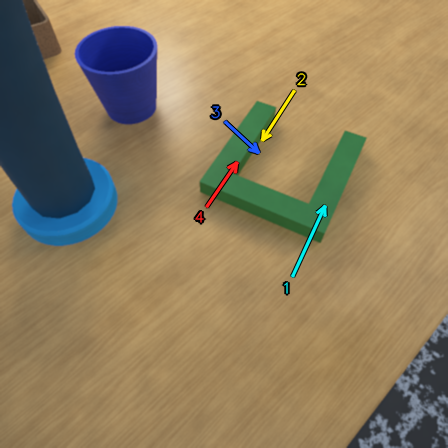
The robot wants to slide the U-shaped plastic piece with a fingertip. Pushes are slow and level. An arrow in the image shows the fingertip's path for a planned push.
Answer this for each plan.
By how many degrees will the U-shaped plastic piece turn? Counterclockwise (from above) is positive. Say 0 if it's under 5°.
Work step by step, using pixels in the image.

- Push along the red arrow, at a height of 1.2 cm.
Center of mass: (280, 172)
Path: (207, 206) to (236, 163)
Looking along the push, its line passes 4.2 cm left of the center of mass.
Pushing on the left turns it clockwise.
Answer: -20
